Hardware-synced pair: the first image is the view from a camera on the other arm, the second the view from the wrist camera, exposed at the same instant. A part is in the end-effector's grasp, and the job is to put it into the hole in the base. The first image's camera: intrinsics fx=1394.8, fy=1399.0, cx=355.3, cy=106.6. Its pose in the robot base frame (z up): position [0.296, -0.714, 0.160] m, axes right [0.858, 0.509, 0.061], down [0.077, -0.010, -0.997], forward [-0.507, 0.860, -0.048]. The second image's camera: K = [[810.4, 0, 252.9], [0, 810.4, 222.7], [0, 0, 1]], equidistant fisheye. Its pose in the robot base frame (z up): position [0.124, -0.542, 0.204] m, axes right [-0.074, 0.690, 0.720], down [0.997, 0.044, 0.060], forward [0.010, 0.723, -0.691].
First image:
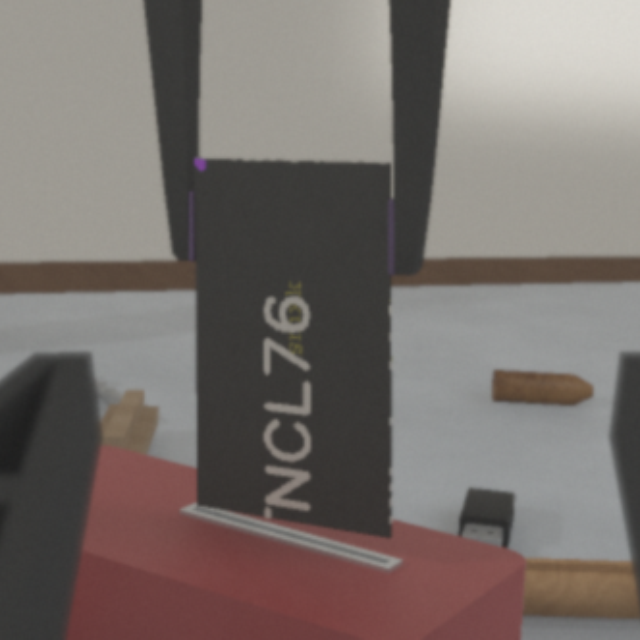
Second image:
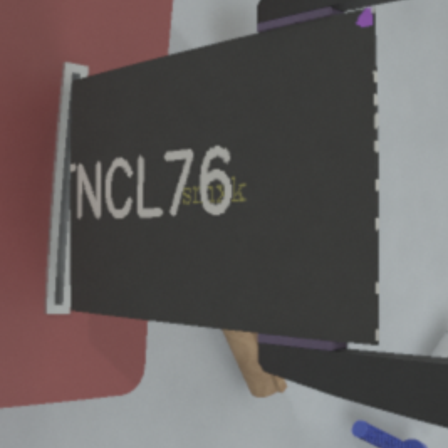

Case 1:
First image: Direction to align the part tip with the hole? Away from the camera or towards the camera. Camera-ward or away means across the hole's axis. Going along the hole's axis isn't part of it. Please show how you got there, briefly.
The first image: tip at (291, 521), hole at (287, 533)
The second image: tip at (71, 194), hole at (66, 188)
Let g be the gap along the axis, d the offset away from the first image's camera, and s the offset to the right in the first image
s ≈ 0.7 mm
In the first image it looks 2.8 mm out along the axis: 0.94 g + 0.34 d = 2.8
In the second image it looks 1.2 mm out along the axis: 0.54 g + 0.72 d + 0.43 s = 1.2
Solving: g = 3.5 mm, d = -1.4 mm
=> Away
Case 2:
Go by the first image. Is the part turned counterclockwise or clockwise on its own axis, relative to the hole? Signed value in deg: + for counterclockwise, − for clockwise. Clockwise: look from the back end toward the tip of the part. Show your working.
Across its tip, its midline runs from (202, 506) to (386, 537)
Matched to the hole, that would run from (204, 505) to (384, 538)
So it's rolled about 2° counterclockwise
=> 2
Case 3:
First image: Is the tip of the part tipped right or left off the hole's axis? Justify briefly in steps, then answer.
Tip at (291, 521)
50 mm back along its center line: (289, 311)
If it were straight, that would be at (303, 313)
The difference has a component of 13.7 px left
At about 4.21 px/mm, that's 13.7 / 4.21 = 3.3 mm
Its back end leans asin(3.3 / 50) = 4° that way, so its tip points right
=> Right
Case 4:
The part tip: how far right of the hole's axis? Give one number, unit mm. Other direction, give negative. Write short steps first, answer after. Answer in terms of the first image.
Tip at (291, 521), hole at (287, 533)
Gap along the axis ≈ 3.5 mm
Pushed straight in, it lands at (290, 536)
Its miss has a component of 3.1 px right
Scale that way ≈ 4.18 px/mm
Offset = 3.1 / 4.18 = 0.7 mm
=> 0.7
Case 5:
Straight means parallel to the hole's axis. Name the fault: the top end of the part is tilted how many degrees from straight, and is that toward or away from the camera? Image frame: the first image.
2 degrees away from the camera
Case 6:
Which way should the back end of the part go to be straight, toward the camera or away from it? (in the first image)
Toward the camera, by 2°.
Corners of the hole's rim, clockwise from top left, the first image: (191, 509), (197, 506), (390, 560), (385, 563)
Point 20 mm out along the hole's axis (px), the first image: (292, 451)
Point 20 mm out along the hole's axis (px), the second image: (115, 191)
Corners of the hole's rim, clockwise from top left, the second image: (71, 72), (80, 73), (63, 305), (54, 305)
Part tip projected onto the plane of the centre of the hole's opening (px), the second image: (62, 194)
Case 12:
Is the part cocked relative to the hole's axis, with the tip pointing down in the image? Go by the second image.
Yes
